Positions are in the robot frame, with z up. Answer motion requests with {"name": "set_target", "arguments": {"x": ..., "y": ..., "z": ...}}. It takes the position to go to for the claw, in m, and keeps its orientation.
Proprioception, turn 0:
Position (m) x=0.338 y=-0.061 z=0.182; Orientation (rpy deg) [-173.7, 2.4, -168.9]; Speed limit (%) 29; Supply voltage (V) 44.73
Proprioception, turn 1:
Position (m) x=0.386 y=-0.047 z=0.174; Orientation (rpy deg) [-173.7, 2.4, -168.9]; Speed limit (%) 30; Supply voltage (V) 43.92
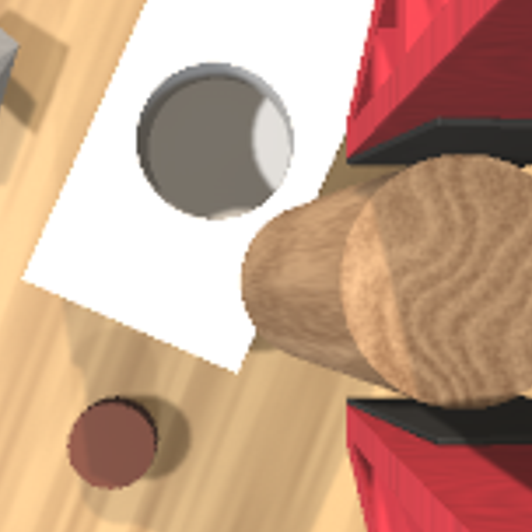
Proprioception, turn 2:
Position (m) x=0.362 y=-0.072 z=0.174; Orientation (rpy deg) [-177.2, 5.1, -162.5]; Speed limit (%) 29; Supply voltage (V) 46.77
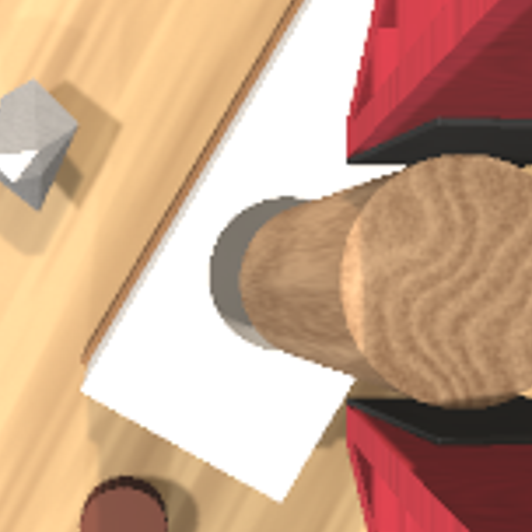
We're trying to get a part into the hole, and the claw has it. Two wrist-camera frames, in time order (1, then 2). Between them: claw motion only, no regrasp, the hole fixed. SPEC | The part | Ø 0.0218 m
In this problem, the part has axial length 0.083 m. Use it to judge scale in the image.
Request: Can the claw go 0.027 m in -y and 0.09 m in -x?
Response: {"name": "set_target", "arguments": {"x": 0.272, "y": -0.099, "z": 0.174}}
